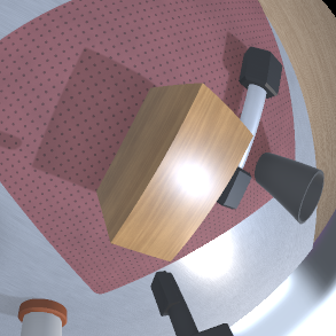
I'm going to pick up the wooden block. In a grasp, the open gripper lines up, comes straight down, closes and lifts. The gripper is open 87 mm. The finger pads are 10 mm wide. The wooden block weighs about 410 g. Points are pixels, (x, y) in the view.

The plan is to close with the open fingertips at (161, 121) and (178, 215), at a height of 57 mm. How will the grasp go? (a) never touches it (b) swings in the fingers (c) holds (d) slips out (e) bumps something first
e
